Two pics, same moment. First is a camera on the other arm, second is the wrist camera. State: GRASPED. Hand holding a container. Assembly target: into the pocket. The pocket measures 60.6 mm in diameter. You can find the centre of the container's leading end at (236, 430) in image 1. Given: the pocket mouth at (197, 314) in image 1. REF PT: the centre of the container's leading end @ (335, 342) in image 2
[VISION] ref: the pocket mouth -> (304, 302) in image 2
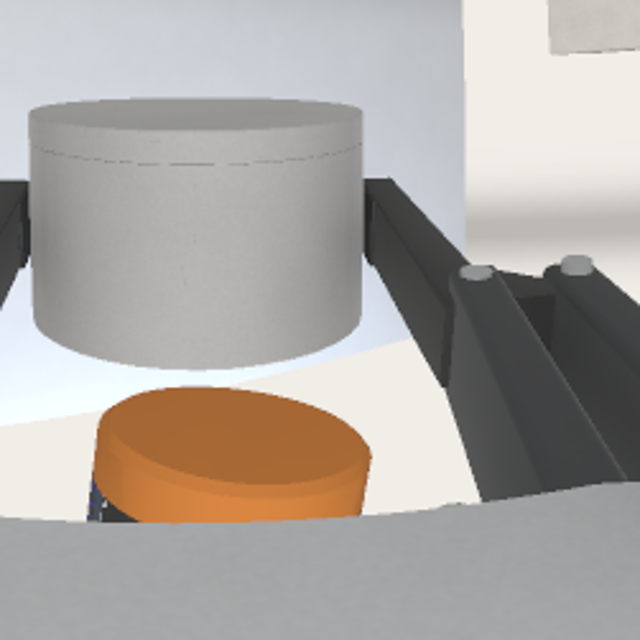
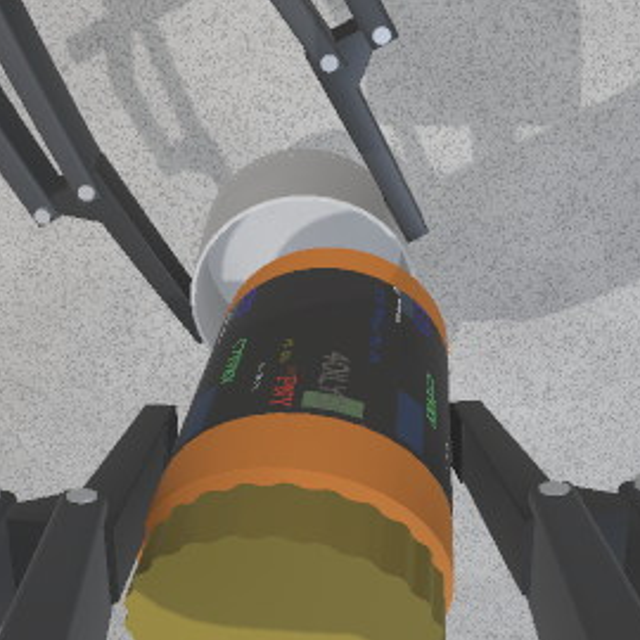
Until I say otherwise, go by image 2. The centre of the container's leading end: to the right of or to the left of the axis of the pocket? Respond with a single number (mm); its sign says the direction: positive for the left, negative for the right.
-8
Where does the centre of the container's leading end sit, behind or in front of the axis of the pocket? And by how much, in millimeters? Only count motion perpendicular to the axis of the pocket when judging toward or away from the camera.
2 mm in front
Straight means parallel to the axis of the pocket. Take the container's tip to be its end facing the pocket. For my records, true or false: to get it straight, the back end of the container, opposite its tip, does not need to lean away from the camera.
True
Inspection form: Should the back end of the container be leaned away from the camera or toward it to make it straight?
The back end should be leaned 2° toward the camera.
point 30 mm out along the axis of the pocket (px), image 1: (198, 450)
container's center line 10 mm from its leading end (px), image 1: (230, 472)
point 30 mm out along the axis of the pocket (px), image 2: (305, 359)
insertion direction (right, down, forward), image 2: [-0.04, -0.28, 0.96]
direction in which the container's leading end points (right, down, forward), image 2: [0.09, -0.31, 0.95]
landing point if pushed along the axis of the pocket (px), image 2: (331, 294)
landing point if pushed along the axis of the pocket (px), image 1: (236, 311)
